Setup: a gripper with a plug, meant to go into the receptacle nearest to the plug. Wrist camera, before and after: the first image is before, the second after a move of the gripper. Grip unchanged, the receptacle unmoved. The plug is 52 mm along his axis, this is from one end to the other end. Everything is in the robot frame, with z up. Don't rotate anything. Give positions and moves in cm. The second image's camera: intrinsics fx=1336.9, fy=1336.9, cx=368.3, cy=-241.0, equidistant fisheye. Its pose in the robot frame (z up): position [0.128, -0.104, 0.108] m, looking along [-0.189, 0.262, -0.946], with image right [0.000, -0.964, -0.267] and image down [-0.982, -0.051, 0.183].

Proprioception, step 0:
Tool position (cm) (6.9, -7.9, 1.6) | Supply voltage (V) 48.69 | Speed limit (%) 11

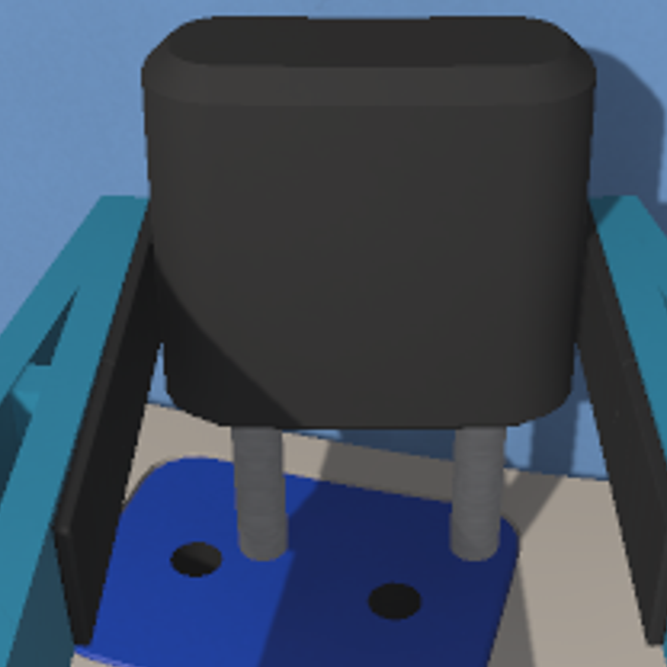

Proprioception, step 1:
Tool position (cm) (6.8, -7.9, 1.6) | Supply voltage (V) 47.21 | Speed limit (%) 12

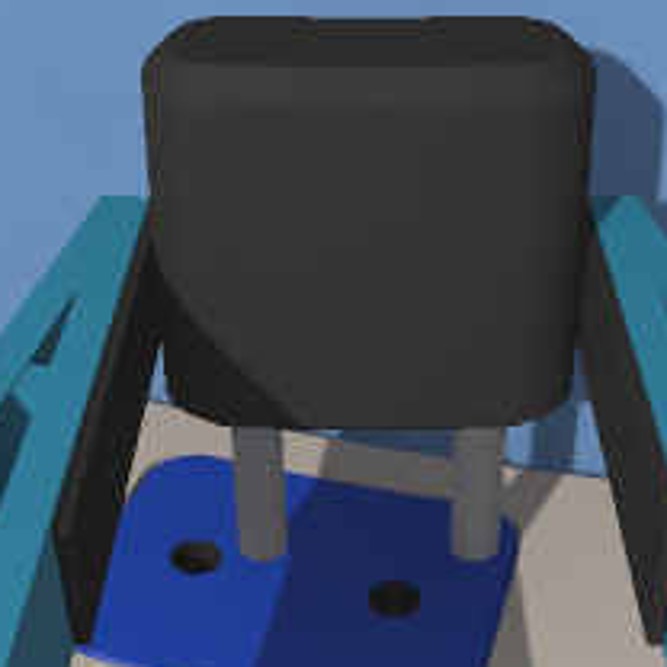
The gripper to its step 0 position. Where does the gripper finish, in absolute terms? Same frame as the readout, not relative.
(6.9, -7.9, 1.6)

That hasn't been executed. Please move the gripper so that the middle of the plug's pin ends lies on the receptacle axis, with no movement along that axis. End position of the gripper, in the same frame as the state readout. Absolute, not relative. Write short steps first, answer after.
Now at (6.8, -7.9, 1.6)
Move by (0.0, 0.6, 0.3)
x: 6.8 + 0.0 = 6.8
y: -7.9 + 0.6 = -7.3
z: 1.6 + 0.3 = 1.9
So: (6.8, -7.3, 1.9)

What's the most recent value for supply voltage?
47.21 V
